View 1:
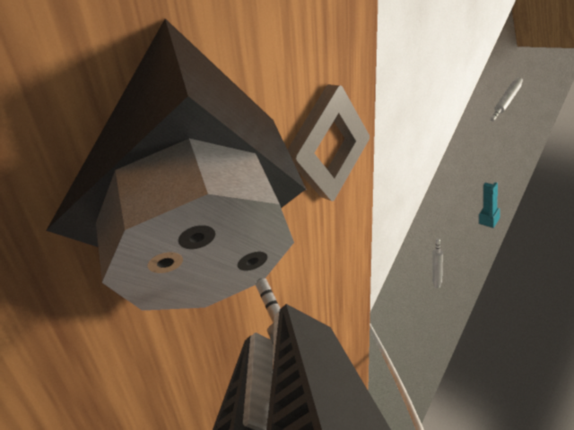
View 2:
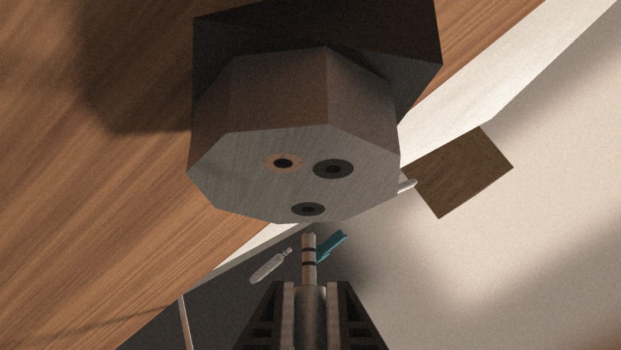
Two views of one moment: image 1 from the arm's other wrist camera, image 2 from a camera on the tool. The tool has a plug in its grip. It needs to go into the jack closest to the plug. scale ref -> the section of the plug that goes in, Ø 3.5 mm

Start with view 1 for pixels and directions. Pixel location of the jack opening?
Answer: x=252, y=261
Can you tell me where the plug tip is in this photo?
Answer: x=260, y=280
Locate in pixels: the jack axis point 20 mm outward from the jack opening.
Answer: x=275, y=322
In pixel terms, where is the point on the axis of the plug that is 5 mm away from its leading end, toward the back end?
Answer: x=267, y=295
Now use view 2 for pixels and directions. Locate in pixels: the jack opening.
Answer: x=308, y=209
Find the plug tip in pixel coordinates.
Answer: x=308, y=233
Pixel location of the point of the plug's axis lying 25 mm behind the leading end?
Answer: x=310, y=335
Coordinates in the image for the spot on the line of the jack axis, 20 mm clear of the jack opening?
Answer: x=308, y=283
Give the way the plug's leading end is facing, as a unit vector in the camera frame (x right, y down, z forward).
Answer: [-0.02, -0.92, 0.40]
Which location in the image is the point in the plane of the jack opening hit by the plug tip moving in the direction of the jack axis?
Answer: x=308, y=209
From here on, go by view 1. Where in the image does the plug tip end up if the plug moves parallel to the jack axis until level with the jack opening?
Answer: x=252, y=261
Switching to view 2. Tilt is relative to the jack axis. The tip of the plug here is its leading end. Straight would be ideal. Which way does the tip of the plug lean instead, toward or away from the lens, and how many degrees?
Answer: Toward the lens, 5°
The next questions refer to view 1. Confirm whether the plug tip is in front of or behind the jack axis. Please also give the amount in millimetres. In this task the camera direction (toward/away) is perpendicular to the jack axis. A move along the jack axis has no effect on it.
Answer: 0.0 mm
